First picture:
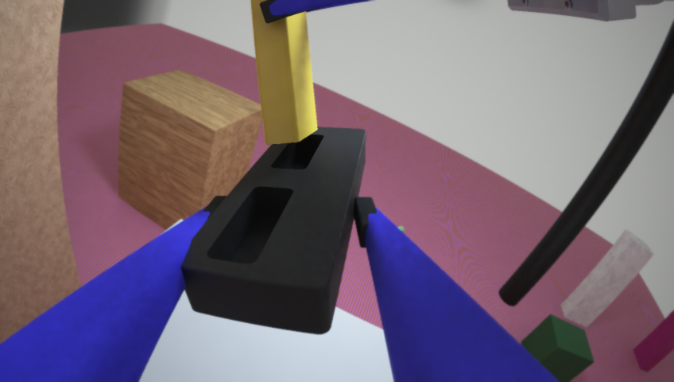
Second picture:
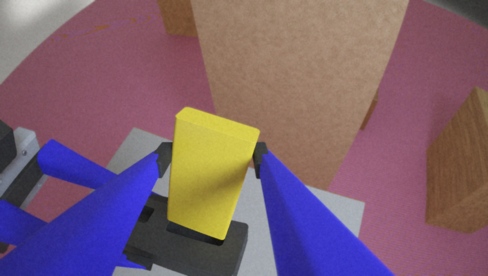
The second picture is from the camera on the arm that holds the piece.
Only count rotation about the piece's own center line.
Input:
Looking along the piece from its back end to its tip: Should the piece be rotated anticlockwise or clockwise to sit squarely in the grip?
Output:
Anticlockwise
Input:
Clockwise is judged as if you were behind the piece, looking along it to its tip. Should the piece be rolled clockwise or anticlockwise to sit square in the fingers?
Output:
Anticlockwise
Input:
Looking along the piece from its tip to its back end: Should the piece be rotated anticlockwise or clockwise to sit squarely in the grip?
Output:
Clockwise
